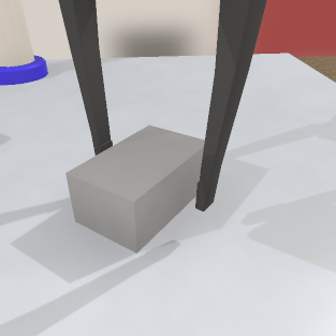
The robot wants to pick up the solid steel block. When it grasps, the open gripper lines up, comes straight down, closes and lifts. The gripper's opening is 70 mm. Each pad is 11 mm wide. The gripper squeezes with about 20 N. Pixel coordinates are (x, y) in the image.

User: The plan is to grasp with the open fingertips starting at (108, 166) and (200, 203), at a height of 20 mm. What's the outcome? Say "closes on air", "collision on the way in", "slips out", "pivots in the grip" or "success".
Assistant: success
